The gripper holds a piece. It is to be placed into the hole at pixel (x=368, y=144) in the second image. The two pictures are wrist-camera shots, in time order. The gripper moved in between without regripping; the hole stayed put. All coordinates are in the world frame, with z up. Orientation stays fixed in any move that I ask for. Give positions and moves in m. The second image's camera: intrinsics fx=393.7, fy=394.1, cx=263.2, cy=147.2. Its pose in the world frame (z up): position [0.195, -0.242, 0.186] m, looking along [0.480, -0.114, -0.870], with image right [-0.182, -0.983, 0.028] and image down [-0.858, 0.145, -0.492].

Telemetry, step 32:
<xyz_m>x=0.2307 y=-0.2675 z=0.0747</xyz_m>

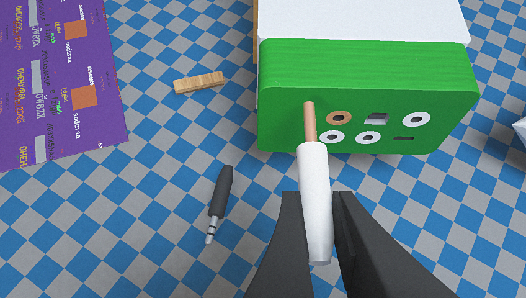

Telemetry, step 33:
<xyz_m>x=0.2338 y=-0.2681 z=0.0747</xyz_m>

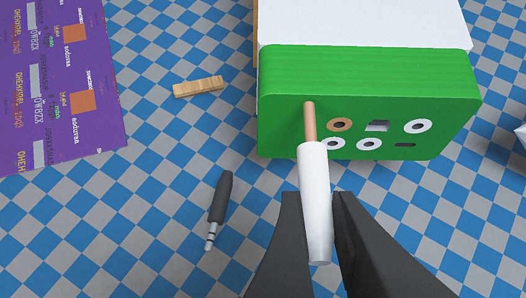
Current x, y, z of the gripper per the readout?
x=0.2338 y=-0.2681 z=0.0747

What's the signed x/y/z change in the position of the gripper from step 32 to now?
x=0.0031 y=-0.0006 z=0.0000

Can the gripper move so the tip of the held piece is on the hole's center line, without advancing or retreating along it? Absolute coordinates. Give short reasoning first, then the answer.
Now at x=0.2338 y=-0.2681 z=0.0747
Move by x=-0.0054 y=-0.0285 z=-0.0296
x: 0.2338 - 0.0054 = 0.2284
y: -0.2681 - 0.0285 = -0.2966
z: 0.0747 - 0.0296 = 0.0451
Final answer: x=0.2284 y=-0.2966 z=0.0451
